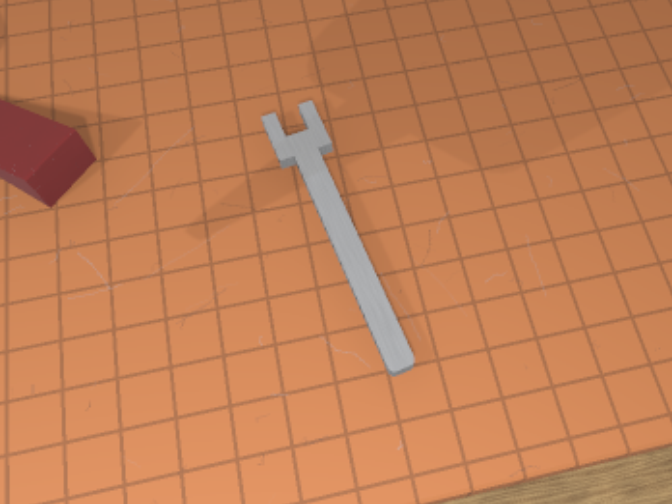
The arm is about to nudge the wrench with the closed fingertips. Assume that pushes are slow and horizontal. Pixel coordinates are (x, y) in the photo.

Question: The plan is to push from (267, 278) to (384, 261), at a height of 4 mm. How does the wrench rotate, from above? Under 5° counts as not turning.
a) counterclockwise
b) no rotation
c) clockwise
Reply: a
